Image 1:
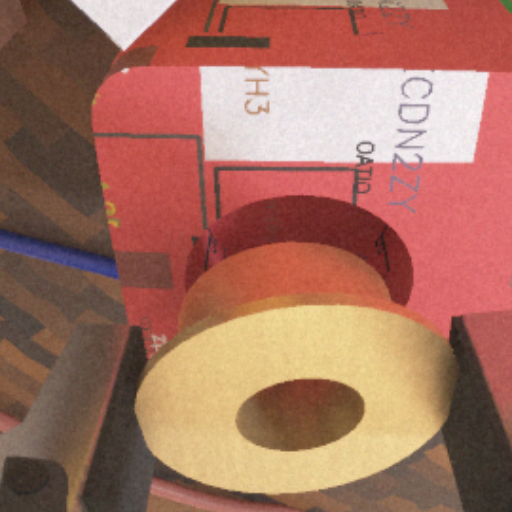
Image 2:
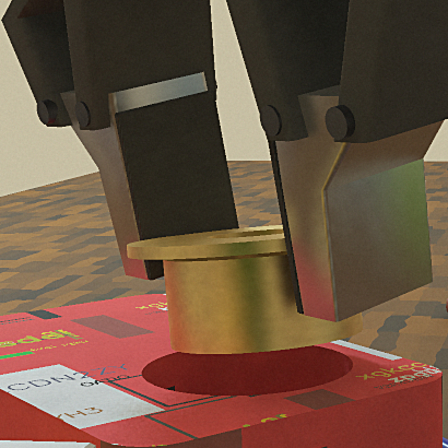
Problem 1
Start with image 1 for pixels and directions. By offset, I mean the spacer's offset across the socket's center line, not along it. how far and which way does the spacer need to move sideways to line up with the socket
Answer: 2 mm right
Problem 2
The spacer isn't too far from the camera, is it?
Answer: Yes, it is.
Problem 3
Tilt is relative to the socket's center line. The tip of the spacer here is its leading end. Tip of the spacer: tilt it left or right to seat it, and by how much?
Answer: Right by 6°
